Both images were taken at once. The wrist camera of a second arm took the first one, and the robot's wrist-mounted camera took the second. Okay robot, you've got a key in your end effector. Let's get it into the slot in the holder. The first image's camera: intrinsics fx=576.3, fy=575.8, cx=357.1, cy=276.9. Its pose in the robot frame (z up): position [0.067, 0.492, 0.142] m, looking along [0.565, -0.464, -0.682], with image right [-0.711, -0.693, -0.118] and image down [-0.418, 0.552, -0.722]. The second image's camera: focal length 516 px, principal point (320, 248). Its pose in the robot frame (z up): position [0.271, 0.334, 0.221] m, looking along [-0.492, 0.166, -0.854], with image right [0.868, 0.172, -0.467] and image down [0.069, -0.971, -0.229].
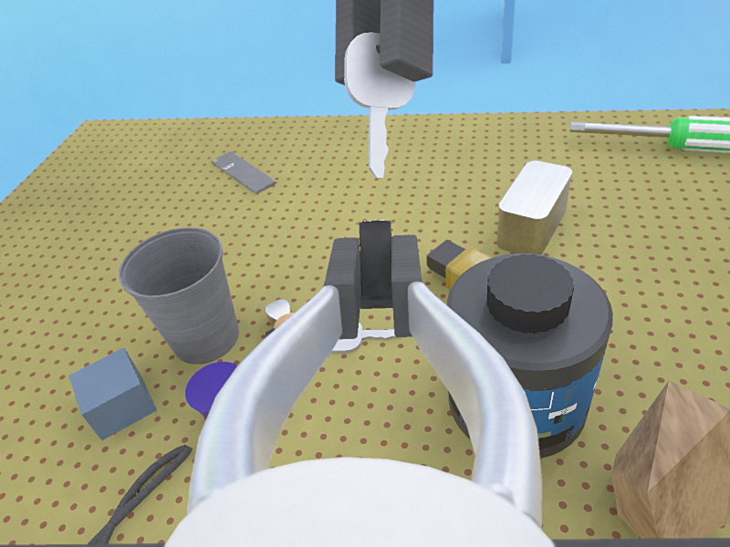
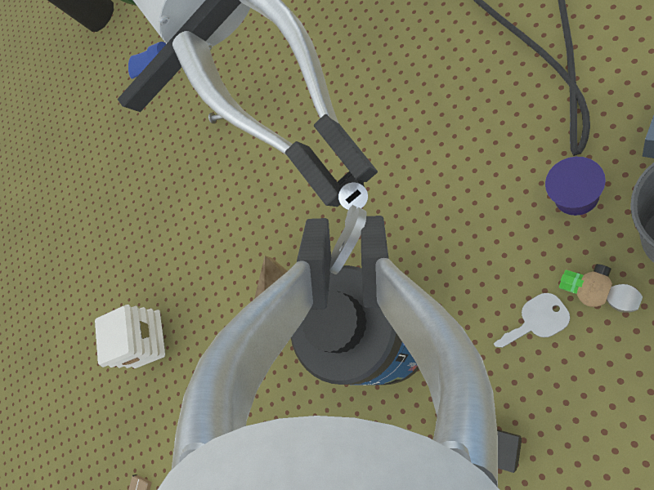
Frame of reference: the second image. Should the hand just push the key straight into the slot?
No. Tilt the key's tail end 4 degrees right, pivoting on its leading end. Twist it 21 degrees clockwise, as seen from its tail end. Move the key 0.1 cm right and 0.1 cm closer to the camera. Then guide it straight in.

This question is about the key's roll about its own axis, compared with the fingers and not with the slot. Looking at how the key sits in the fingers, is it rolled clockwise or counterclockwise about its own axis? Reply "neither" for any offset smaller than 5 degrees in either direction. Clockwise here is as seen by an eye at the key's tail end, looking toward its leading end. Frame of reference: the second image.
clockwise
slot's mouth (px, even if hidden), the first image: (375, 223)
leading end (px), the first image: (379, 178)
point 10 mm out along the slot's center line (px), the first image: (373, 191)
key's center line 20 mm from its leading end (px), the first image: (379, 114)
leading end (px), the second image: (351, 209)
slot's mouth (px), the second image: (353, 196)
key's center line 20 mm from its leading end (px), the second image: (348, 227)
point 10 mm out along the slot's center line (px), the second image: (354, 203)
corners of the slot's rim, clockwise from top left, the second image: (344, 199), (357, 189), (361, 193), (348, 204)
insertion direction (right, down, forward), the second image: [0.03, -0.39, 0.92]
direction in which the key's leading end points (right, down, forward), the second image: [0.10, -0.39, 0.92]
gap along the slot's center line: 1.4 cm
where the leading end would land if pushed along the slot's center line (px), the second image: (350, 199)
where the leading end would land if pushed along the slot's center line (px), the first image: (380, 222)
